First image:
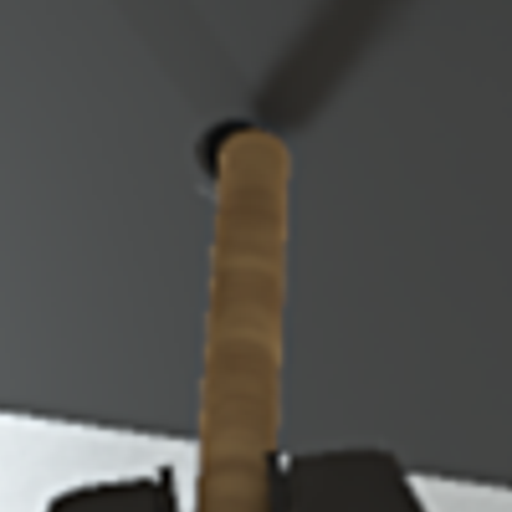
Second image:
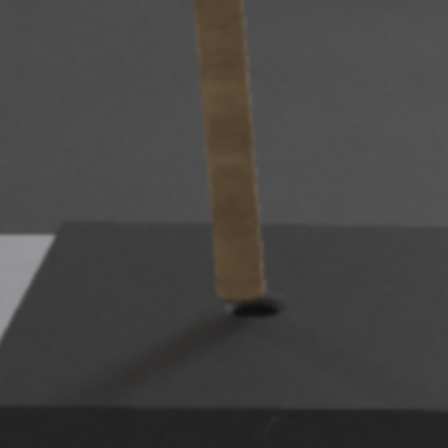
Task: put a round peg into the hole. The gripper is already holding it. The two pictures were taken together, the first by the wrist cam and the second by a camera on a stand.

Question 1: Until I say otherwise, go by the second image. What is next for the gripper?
Tilt the round peg's back end 3° to the right, pivoting on its tip. Shift the round peg 0.0013 m to the right and 0.0011 m further from the camera. Then slide it straight in.
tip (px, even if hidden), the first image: (254, 155)
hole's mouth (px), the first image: (238, 153)
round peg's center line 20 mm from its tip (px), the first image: (243, 342)
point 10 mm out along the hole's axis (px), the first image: (223, 244)
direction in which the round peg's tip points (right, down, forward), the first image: [0.09, -0.47, 0.88]
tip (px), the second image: (241, 296)
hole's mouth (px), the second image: (255, 307)
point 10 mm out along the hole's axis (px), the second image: (253, 210)
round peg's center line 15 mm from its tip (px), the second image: (230, 150)
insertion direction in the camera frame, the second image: [-0.04, 0.96, 0.29]
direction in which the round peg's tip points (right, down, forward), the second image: [0.02, 0.95, 0.32]
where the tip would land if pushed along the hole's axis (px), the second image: (241, 311)
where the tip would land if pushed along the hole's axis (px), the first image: (257, 141)
